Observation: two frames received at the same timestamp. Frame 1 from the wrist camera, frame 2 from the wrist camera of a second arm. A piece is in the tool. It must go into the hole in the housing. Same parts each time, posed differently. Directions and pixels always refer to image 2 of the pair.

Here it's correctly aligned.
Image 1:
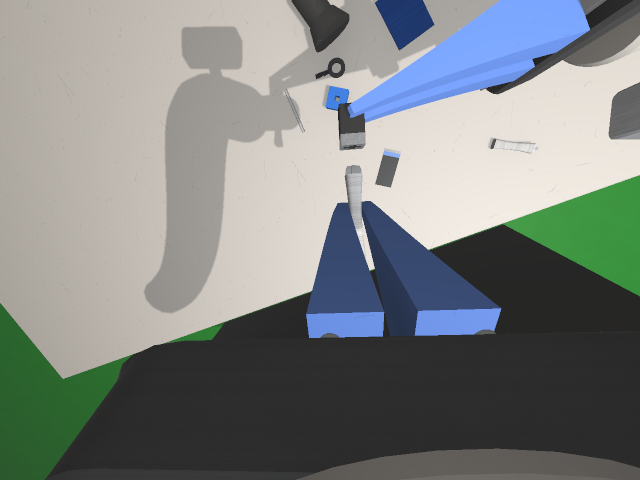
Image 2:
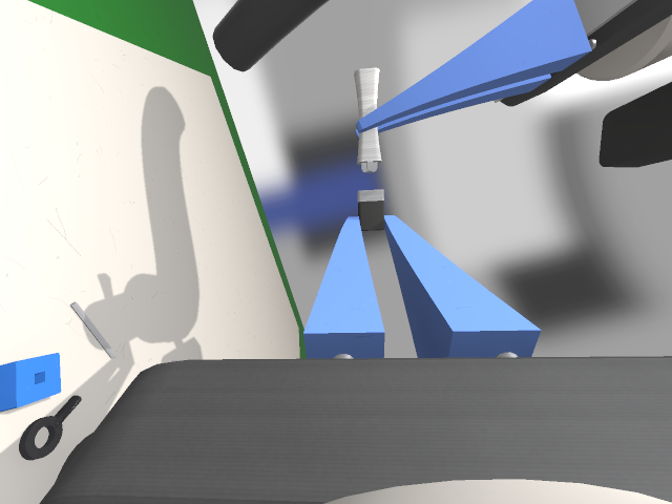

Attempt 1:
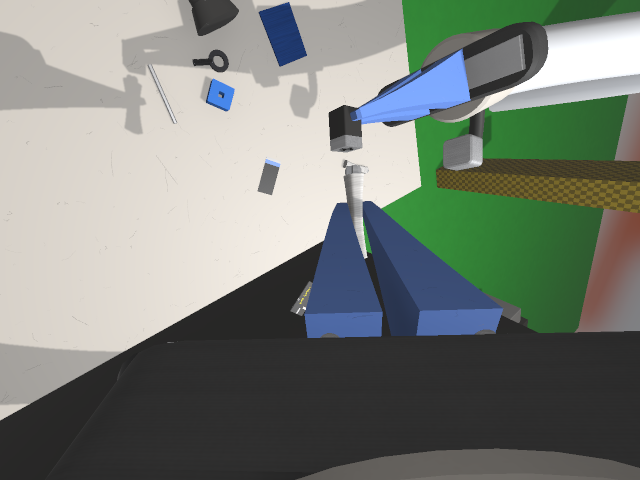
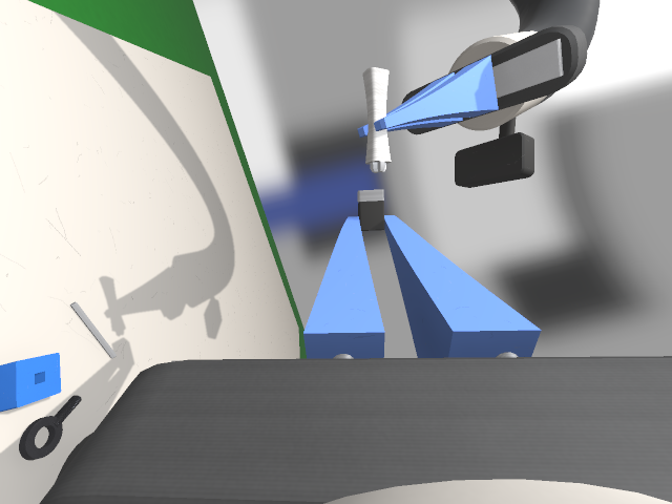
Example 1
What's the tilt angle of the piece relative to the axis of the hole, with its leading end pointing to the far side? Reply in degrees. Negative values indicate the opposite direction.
0

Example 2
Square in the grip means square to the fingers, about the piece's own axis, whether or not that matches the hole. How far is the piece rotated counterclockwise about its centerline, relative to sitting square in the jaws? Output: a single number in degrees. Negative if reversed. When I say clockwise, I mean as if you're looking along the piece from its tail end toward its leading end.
-12

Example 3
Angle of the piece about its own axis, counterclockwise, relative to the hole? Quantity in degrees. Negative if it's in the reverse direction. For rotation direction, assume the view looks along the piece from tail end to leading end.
28
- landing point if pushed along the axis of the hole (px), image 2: (378, 190)
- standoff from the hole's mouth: 0.011 m

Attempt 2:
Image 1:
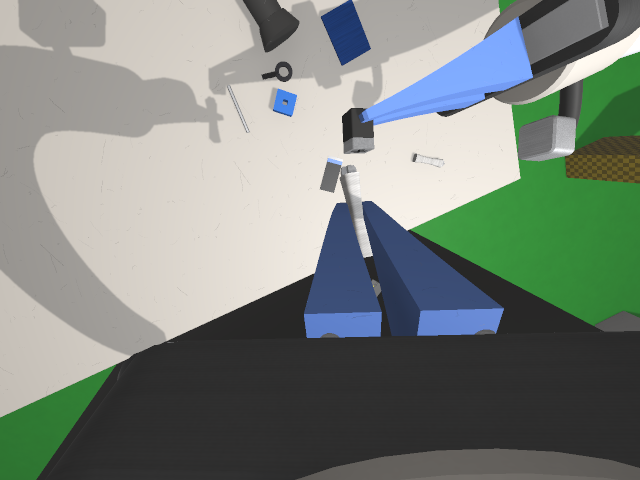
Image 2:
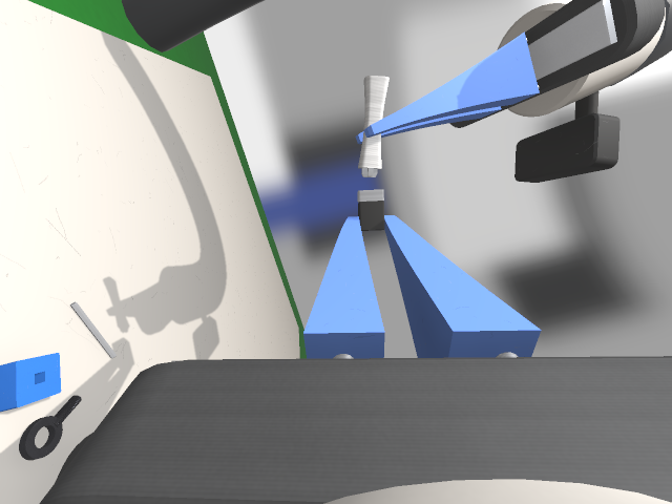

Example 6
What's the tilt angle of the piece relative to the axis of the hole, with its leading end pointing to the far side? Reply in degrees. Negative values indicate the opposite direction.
5

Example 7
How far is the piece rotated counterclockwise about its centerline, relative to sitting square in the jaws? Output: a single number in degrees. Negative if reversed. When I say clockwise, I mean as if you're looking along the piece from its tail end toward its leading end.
-14

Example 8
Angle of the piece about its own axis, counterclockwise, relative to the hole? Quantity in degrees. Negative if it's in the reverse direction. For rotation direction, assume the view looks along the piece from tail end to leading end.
6
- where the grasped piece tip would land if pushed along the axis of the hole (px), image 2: (369, 192)
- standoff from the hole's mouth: 0.009 m

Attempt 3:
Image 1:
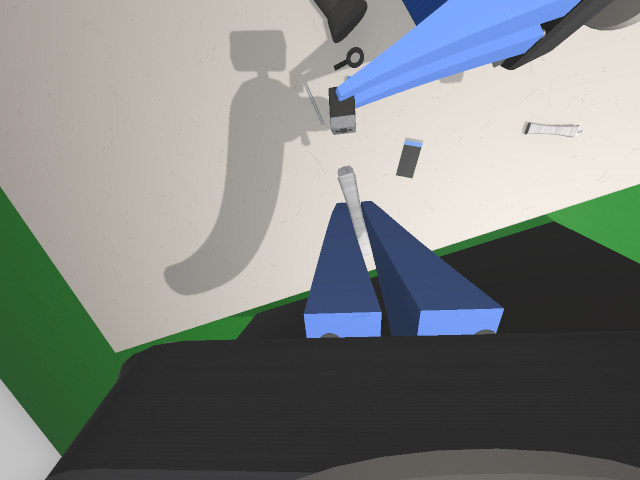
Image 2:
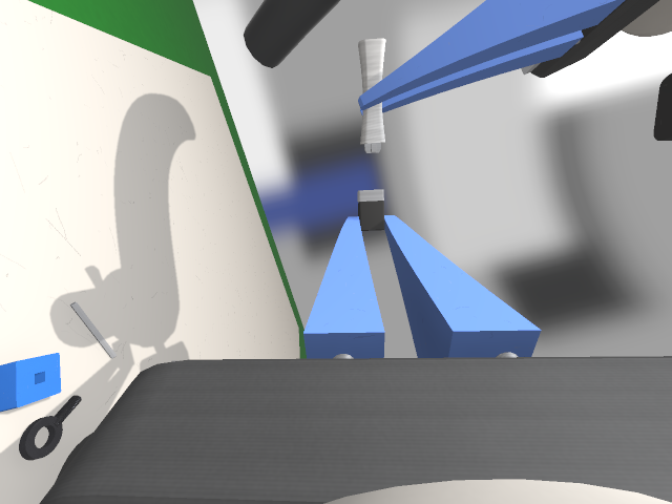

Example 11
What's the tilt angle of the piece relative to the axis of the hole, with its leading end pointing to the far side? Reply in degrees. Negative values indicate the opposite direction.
12

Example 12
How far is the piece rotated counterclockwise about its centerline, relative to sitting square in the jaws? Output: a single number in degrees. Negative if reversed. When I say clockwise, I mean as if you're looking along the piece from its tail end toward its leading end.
12

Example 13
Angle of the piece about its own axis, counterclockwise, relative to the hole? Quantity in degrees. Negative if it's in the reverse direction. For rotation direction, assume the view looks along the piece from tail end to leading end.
4
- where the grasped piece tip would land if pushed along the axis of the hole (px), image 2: (373, 190)
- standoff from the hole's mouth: 0.023 m

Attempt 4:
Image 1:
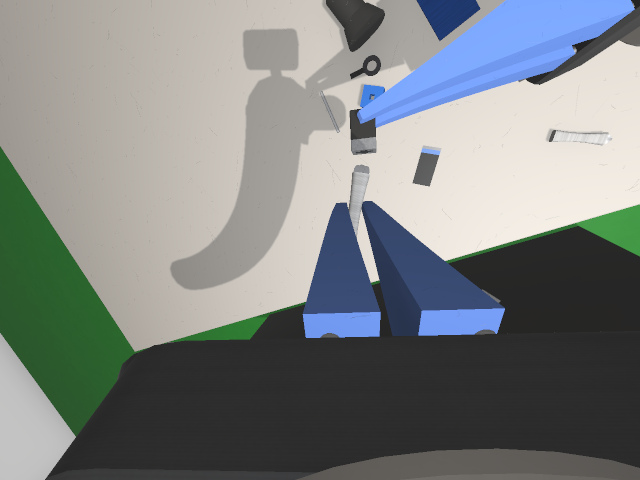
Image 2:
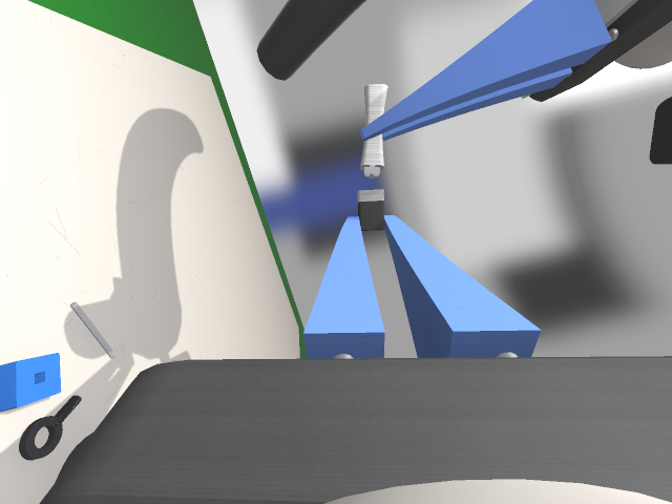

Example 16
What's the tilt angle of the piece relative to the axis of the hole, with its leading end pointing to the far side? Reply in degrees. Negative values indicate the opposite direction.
-13

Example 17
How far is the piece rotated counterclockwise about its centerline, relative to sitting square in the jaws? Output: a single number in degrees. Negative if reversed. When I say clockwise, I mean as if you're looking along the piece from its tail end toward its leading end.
8

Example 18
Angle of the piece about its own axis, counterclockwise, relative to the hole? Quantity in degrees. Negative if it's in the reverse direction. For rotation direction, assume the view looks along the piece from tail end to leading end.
-2
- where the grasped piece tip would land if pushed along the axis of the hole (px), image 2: (372, 191)
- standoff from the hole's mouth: 0.009 m
